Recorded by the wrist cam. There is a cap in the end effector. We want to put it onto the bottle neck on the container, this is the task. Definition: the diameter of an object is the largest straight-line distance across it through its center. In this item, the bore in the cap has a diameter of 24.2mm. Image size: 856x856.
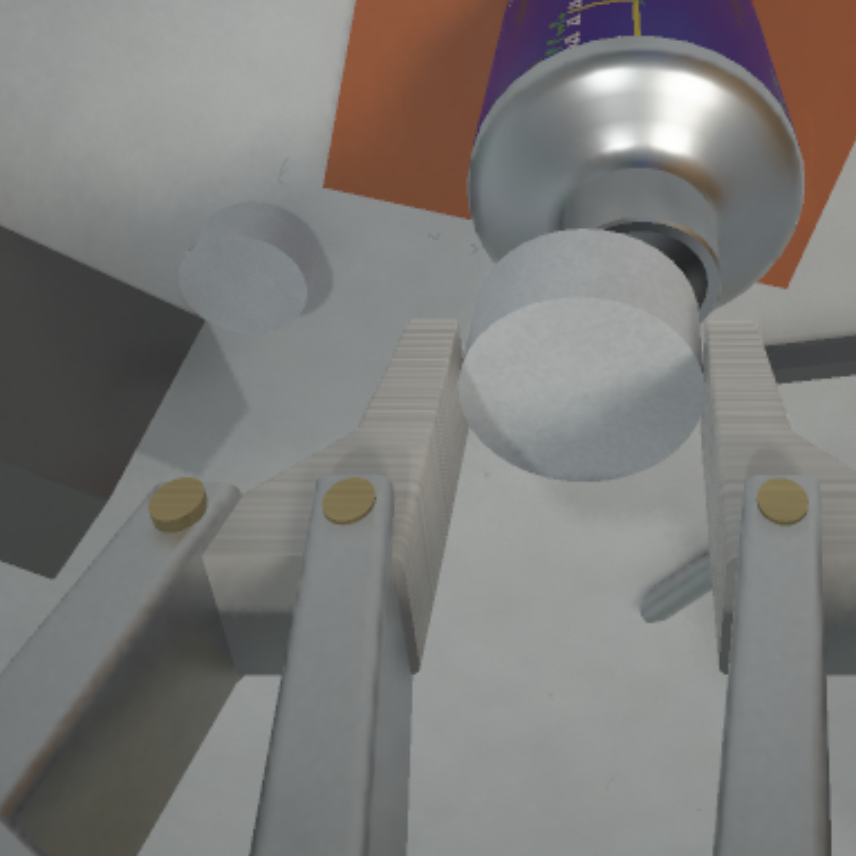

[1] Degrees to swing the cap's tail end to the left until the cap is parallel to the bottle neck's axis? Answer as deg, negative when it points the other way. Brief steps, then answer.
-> Leading end at (587, 319)
10 mm back along its center line: (583, 377)
If it were straight, that would be at (585, 378)
The difference has a component of 2.2 px to the left
At about 8.57 px/mm, that's 2.2 / 8.57 = 0.3 mm
Its tail end leans asin(0.3 / 10) = 2° that way, so its leading end points to the right
So: -2

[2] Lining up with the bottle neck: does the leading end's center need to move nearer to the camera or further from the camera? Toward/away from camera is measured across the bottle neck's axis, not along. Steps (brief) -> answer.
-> Leading end at (587, 319), bottle neck at (640, 286)
Gap along the axis ≈ 8.5 mm
Pushed straight on, it lands at (588, 275)
Its miss has a component of 11.2 px nearer to the camera
Scale that way ≈ 5.86 px/mm
Offset = 11.2 / 5.86 = 1.9 mm
So: Further

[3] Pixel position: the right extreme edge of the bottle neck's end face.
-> (719, 285)

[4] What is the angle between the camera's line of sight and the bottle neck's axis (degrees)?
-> 40 degrees
